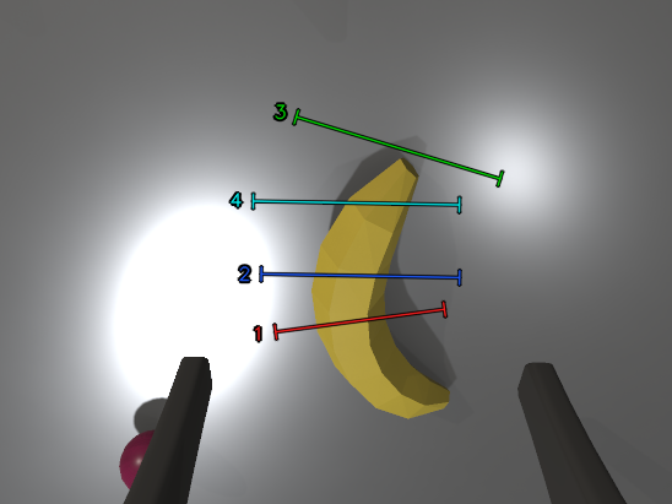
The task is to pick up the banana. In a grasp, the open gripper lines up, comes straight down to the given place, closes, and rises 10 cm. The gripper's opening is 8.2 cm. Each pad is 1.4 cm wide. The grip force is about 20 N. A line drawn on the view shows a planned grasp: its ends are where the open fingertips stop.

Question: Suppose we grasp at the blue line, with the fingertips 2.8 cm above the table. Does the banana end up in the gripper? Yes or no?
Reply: No
